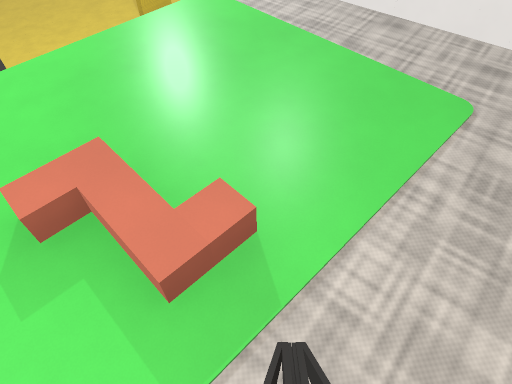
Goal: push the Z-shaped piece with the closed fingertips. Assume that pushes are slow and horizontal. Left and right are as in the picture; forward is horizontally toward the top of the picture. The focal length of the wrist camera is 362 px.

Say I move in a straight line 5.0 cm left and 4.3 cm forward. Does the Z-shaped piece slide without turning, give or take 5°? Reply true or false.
true

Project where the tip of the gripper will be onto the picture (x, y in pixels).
[169, 244]
